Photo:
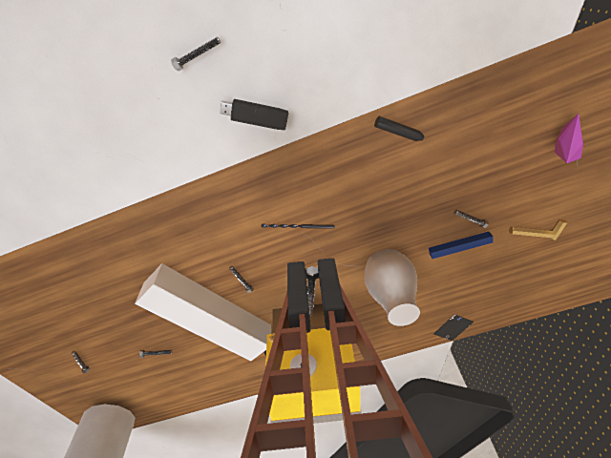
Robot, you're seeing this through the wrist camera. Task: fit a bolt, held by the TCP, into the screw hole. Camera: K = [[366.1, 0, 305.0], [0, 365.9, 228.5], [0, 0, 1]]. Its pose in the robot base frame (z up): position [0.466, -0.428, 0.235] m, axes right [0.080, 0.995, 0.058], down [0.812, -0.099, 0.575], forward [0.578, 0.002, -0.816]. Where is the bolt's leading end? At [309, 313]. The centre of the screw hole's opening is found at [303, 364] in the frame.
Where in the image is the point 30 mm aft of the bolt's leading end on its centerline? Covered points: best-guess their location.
[312, 271]
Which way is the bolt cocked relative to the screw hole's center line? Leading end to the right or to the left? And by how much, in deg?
Left, 8°
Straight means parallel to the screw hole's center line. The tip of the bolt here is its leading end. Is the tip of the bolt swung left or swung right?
It's swung left.
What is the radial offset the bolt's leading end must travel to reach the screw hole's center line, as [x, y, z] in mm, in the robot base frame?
[0.1, -8.9, -17.3]
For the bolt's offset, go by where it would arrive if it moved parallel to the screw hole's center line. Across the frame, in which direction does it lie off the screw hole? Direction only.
right
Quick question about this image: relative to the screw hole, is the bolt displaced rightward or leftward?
It's displaced rightward.
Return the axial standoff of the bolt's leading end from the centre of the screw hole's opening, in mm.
70.0 mm
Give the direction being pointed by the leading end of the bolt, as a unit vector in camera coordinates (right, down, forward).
[-0.05, 0.82, 0.56]
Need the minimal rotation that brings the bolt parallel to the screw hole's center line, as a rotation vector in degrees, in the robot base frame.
[0, 1, 8]
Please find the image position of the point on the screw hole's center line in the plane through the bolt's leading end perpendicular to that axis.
[291, 292]
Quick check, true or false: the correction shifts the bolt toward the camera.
False
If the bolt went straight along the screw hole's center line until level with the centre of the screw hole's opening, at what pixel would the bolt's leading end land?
[318, 386]
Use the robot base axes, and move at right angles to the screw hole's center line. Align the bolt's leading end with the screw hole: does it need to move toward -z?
Yes
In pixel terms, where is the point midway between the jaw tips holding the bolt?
[311, 269]
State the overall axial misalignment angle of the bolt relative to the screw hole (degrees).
8°
